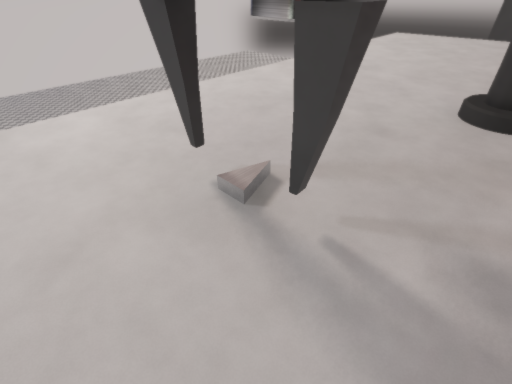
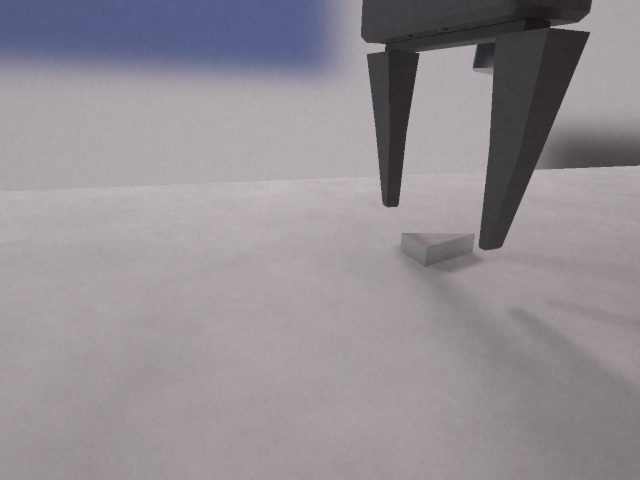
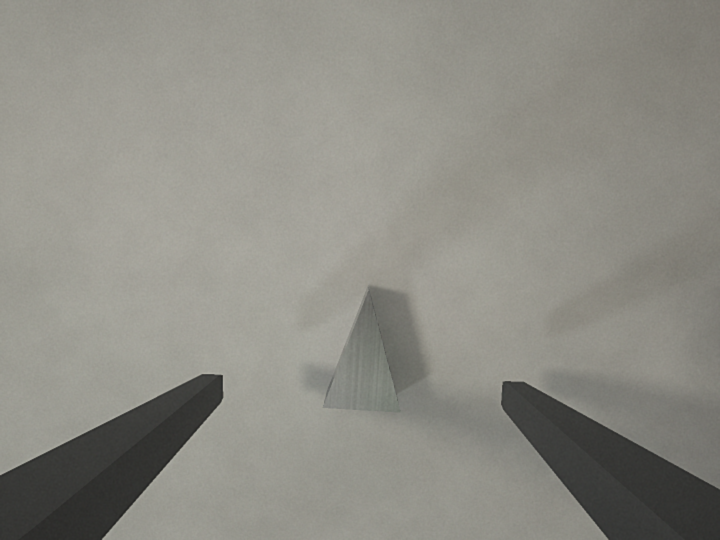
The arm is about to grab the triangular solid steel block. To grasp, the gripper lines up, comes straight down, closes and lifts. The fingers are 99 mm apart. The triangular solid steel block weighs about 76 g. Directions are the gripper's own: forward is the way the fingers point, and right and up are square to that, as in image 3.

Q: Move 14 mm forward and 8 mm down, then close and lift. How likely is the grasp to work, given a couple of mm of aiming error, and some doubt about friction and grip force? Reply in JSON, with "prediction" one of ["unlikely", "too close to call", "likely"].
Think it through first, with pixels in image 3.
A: Open fingertips: [242, 386] and [483, 391]
Their height above the table: 8 mm
Way in: clear.
The fingers overlap it by 5 mm from their tips.
Width at the pads: 29 mm
Once gripped, the pads press on it about 20° from head-on.
Weight: about 76 g
Center of mass: [363, 363], 10 mm horizontally from the middle of where it's gripped
The pads can hold that.
Answer: {"prediction": "likely"}
